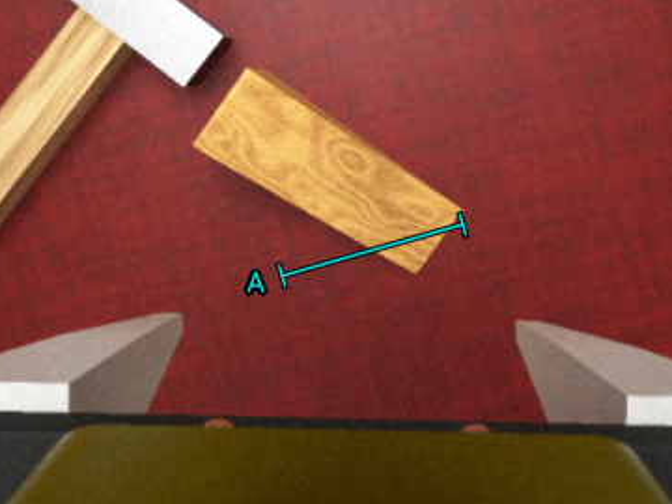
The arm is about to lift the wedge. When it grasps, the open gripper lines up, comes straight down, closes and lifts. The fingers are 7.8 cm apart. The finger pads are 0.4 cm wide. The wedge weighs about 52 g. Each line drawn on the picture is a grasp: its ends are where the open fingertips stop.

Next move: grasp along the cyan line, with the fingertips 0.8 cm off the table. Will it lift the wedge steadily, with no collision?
No
